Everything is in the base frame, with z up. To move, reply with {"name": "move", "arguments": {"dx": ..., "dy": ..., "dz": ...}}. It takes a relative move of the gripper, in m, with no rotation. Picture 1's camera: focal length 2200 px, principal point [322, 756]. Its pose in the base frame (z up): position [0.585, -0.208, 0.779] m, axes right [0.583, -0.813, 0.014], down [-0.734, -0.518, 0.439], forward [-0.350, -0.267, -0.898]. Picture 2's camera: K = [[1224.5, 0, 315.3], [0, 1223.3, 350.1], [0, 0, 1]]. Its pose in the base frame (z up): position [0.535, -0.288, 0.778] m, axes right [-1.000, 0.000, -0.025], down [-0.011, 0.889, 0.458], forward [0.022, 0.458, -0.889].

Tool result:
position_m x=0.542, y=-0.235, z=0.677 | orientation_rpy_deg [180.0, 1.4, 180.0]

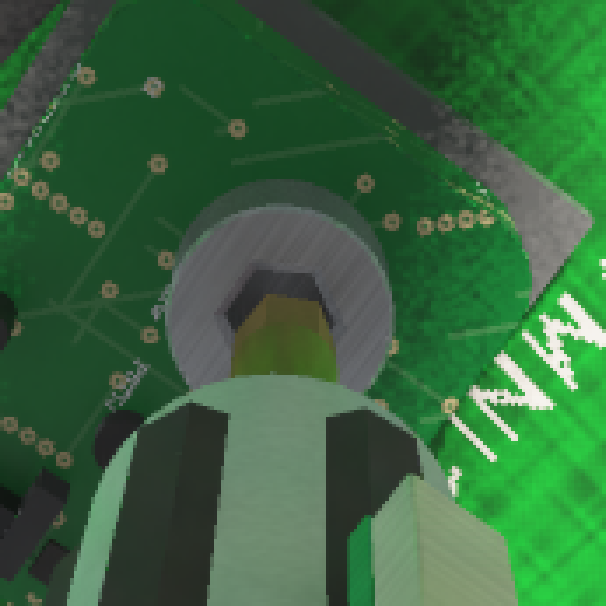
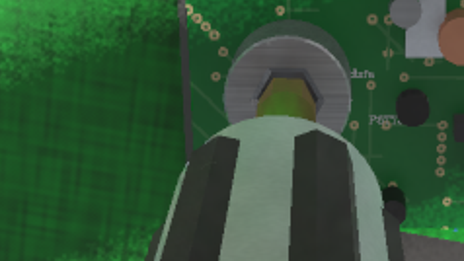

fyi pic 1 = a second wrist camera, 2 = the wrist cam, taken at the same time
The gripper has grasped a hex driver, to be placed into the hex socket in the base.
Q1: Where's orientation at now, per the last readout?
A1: [180.0, 1.4, 180.0]
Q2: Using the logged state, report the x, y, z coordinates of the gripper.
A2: x=0.542, y=-0.235, z=0.677
